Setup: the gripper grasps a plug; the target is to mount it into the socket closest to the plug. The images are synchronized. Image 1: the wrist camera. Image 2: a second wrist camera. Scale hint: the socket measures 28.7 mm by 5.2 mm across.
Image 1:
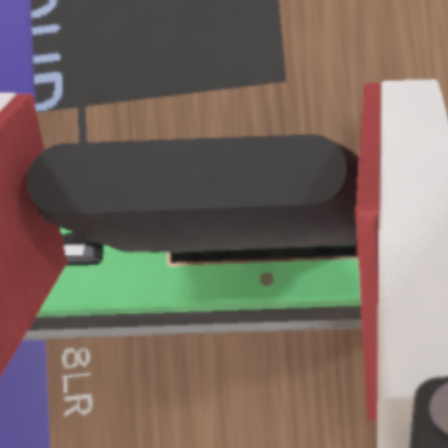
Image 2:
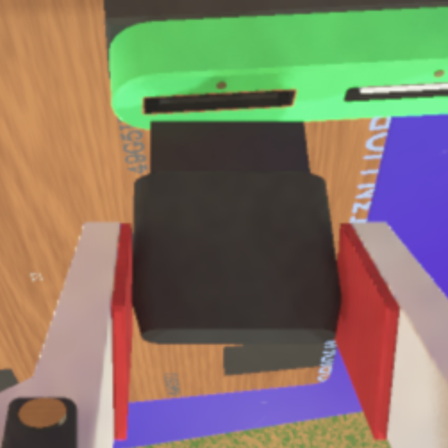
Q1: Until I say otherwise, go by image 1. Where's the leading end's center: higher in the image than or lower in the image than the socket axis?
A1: higher
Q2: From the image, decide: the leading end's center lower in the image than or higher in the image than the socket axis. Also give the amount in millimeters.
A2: 1 mm higher
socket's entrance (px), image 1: (267, 241)
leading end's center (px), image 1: (253, 231)
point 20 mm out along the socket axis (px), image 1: (232, 221)
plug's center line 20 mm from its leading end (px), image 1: (226, 208)
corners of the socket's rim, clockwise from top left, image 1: (170, 228), (365, 220), (366, 256), (169, 263)
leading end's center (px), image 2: (226, 127)
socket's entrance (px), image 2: (219, 101)
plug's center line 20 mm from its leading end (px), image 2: (231, 222)
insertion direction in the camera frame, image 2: [-0.07, -0.82, 0.57]
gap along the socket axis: 5 mm
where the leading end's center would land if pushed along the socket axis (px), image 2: (222, 104)
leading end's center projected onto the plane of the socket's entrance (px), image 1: (262, 236)
